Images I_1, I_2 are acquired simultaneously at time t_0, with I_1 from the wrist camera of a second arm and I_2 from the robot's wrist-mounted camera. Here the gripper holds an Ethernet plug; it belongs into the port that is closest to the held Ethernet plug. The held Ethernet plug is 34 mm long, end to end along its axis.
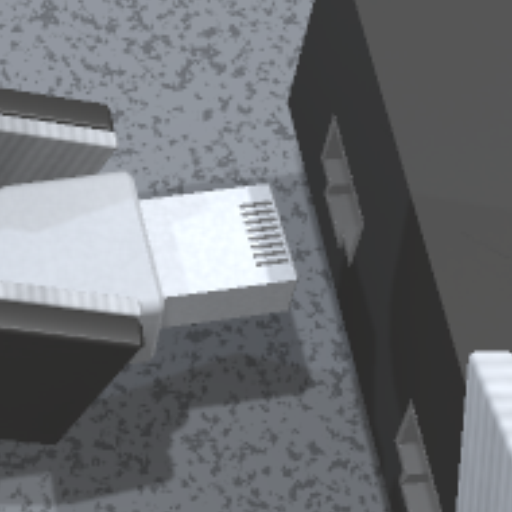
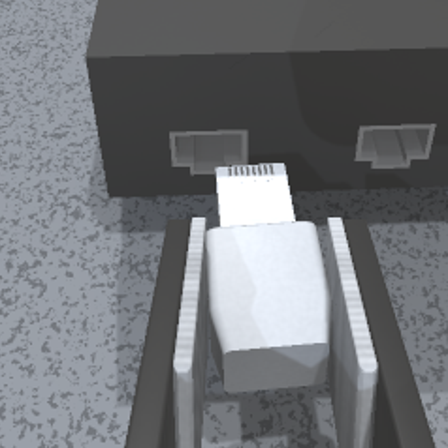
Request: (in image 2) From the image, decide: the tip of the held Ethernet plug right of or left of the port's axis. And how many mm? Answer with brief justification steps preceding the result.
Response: Leading end at (249, 177), port at (209, 148)
Gap along the axis ≈ 8.6 mm
Pushed straight in, it lands at (247, 142)
Its miss has a component of 38.4 px right
Scale that way ≈ 5.51 px/mm
Offset = 38.4 / 5.51 = 7.0 mm
Answer: 7.0 mm right
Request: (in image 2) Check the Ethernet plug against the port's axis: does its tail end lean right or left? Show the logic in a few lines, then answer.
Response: Leading end at (249, 177)
30 mm back along its center line: (271, 337)
If it were straight, that would be at (260, 338)
The difference has a component of 10.8 px right
At about 7.23 px/mm, that's 10.8 / 7.23 = 1.5 mm
Its tail end leans asin(1.5 / 30) = 3° that way, so its leading end points left
Answer: right
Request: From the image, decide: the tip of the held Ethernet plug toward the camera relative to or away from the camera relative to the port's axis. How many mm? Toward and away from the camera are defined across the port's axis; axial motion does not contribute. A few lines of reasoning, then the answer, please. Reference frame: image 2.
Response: Image 2: leading end at (249, 177), port at (209, 148)
Image 1: leading end at (280, 246), port at (342, 189)
Let g be the gap along the axis, d the offset away from image 2's camera, and s the offset to the right in image 2
s ≈ 7.0 mm
In image 2 it looks 5.0 mm out along the axis: 0.7 g + 0.71 d - 0.03 s = 5.0
In image 1 it looks 7.1 mm out along the axis: 0.97 g + 0.22 d - 0.13 s = 7.1
Solving: g = 8.5 mm, d = -1.0 mm
Answer: 1.0 mm toward
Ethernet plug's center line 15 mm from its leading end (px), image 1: (142, 264)
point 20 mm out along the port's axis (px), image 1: (161, 205)
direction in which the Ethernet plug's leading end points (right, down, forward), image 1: [0.99, -0.10, 0.13]
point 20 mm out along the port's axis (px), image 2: (209, 237)
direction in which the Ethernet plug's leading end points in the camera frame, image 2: [-0.09, -0.59, 0.80]
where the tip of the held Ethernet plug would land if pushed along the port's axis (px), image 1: (359, 239)
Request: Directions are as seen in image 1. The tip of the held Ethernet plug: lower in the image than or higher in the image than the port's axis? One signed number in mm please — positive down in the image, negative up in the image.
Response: 5.4
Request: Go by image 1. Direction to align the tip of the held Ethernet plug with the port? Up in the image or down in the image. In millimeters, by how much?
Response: 5.4 mm up
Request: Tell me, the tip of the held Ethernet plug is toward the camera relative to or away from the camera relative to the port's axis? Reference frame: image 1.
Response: toward
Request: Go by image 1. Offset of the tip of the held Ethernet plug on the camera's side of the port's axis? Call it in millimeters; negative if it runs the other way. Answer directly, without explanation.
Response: 4.6
